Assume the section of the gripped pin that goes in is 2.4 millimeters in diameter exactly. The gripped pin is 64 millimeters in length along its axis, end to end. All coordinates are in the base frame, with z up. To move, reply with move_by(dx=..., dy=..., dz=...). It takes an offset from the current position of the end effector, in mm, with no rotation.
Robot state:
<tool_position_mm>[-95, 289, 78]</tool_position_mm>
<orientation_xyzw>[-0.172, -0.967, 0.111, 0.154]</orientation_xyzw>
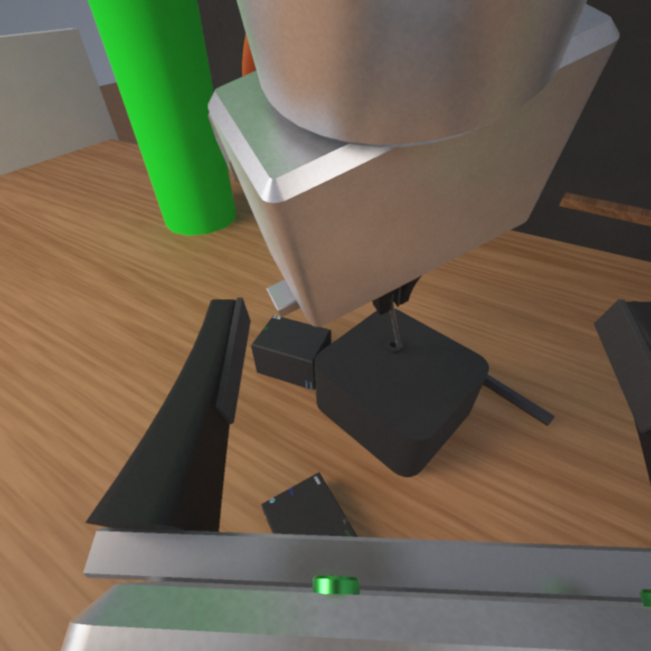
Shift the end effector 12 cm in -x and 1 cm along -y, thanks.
move_by(dx=-120, dy=-10, dz=0)
